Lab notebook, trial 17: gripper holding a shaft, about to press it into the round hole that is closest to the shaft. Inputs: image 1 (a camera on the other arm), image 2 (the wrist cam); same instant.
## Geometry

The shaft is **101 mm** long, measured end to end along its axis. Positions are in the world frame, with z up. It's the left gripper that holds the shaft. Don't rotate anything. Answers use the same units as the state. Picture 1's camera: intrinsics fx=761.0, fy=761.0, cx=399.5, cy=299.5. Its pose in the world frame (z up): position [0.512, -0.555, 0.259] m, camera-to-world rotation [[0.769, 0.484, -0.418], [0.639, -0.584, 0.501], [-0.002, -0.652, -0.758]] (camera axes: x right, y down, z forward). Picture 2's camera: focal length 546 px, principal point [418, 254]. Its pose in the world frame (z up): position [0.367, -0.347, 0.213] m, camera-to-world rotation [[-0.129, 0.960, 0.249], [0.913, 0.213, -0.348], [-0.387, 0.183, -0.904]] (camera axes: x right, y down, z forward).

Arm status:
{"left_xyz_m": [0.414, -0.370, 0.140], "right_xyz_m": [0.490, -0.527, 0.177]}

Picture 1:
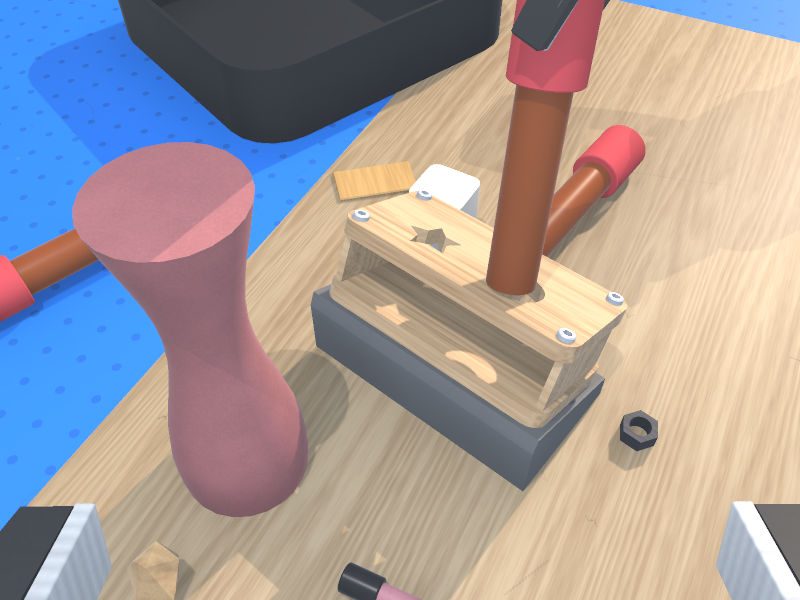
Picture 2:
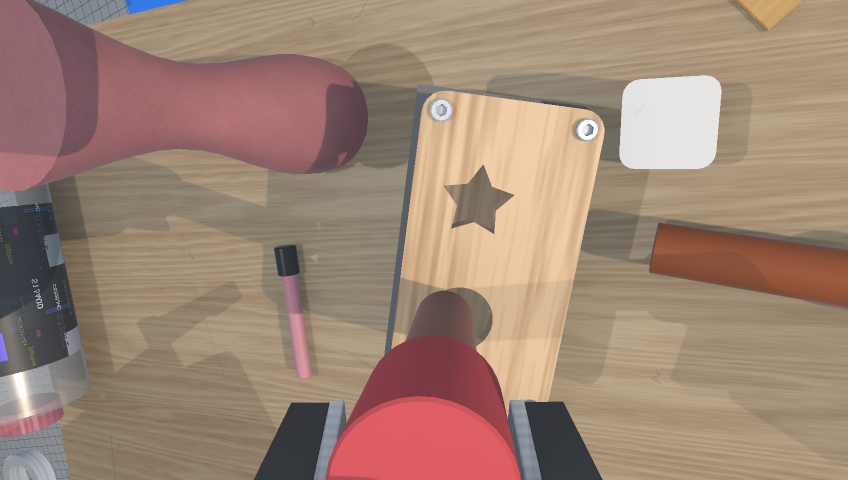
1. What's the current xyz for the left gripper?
[0.414, -0.370, 0.140]
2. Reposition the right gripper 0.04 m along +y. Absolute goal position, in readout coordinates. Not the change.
[0.490, -0.487, 0.177]
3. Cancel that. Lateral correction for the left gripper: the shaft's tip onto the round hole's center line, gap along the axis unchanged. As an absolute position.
[0.415, -0.366, 0.138]
